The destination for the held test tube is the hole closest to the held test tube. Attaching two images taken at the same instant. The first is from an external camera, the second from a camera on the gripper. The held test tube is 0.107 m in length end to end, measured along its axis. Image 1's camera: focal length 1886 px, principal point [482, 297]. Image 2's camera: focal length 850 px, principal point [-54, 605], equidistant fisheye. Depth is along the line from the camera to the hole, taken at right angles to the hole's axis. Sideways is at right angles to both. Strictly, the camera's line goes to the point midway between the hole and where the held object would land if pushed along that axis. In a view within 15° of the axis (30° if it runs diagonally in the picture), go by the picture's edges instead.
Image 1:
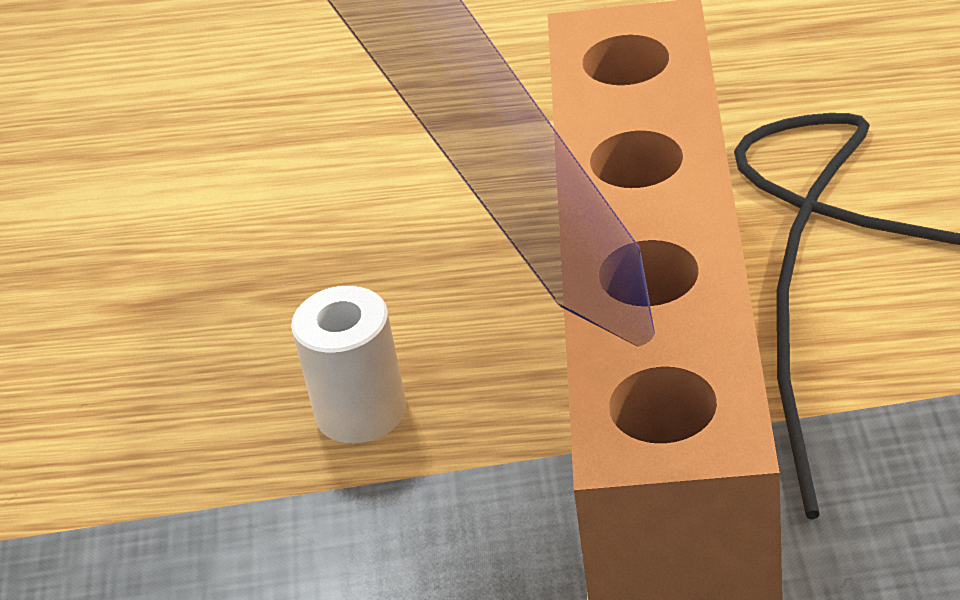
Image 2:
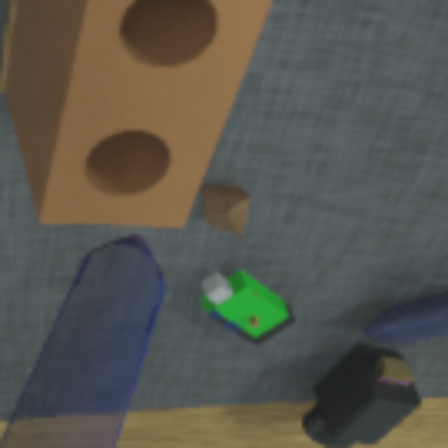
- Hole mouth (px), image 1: [662, 404]
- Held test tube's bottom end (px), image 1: [644, 337]
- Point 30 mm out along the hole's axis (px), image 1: [652, 281]
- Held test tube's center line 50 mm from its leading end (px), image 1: [483, 120]
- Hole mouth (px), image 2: [127, 164]
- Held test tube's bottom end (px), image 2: [136, 242]
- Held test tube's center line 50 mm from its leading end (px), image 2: [78, 392]
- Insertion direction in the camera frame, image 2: [-0.11, -0.93, 0.35]
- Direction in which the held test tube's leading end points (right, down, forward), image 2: [0.35, -0.79, 0.51]
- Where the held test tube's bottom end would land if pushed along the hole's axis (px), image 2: [113, 177]
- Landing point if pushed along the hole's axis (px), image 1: [651, 421]
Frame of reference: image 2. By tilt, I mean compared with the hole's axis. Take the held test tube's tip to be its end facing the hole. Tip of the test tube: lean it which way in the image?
Left
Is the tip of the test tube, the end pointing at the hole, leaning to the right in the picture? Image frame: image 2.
Yes
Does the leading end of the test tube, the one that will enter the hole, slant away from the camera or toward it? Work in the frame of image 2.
away
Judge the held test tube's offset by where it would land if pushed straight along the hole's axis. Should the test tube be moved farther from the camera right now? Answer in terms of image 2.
No
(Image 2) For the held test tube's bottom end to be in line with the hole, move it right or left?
Right
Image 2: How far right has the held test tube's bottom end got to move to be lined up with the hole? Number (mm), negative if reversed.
4
